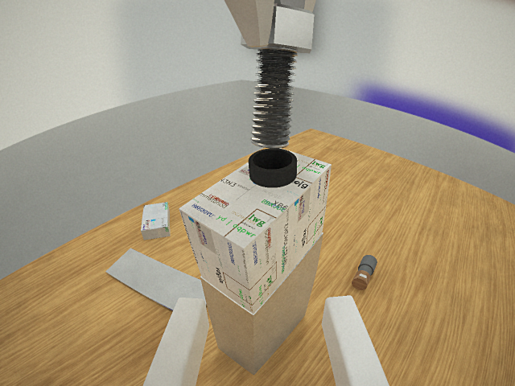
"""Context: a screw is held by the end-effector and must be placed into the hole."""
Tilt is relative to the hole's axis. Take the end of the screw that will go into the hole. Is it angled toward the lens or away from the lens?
Toward the lens
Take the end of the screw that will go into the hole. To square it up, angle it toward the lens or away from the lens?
Away from the lens
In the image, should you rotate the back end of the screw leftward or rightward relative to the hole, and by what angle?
Leftward, 6.4°
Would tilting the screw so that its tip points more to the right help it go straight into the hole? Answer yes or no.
yes
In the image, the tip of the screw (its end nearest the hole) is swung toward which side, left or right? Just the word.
left
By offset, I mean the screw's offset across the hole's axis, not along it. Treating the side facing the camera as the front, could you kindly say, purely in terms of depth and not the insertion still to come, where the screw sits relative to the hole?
Behind it
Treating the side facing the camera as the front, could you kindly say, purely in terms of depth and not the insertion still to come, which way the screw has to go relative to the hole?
Toward the front
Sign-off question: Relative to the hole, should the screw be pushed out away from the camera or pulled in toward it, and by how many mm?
In toward the camera, 2 mm
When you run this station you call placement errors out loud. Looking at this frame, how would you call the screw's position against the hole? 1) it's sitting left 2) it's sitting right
1
